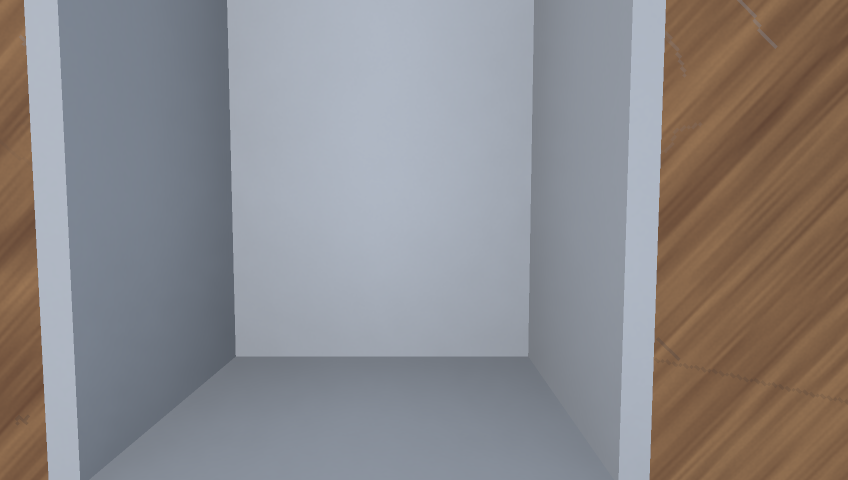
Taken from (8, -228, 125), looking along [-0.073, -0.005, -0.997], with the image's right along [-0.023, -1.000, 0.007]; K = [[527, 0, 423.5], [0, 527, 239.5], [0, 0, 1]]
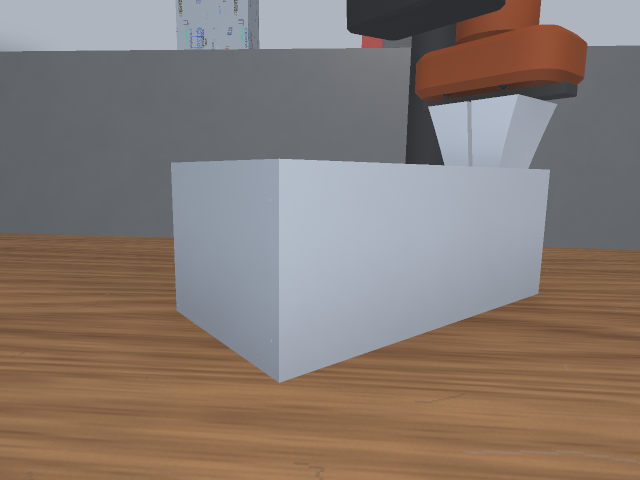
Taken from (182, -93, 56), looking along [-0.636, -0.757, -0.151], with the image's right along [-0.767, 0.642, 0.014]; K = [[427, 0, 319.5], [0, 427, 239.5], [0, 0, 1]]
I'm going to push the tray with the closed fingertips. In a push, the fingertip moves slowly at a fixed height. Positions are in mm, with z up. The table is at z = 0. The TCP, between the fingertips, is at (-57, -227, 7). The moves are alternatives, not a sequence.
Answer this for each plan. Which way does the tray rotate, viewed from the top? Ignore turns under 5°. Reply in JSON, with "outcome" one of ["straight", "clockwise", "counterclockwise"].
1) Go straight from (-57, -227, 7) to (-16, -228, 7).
{"outcome": "straight"}
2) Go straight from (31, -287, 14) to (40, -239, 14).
{"outcome": "straight"}
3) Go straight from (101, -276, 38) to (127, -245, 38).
{"outcome": "counterclockwise"}
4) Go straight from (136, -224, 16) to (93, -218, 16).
{"outcome": "straight"}
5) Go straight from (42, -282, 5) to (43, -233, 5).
{"outcome": "straight"}
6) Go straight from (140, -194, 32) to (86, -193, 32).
{"outcome": "counterclockwise"}
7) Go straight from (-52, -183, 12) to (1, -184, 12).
{"outcome": "clockwise"}
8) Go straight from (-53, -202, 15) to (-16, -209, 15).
{"outcome": "straight"}
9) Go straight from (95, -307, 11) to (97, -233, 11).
{"outcome": "counterclockwise"}
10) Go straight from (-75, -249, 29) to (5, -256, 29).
{"outcome": "counterclockwise"}
